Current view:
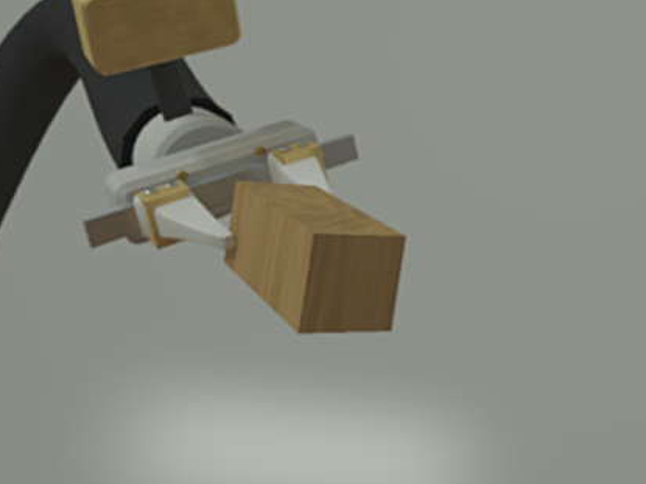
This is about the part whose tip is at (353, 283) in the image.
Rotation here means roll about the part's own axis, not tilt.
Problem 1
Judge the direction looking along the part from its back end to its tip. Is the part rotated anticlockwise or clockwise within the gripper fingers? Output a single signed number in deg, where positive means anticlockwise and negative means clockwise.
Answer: 22.4
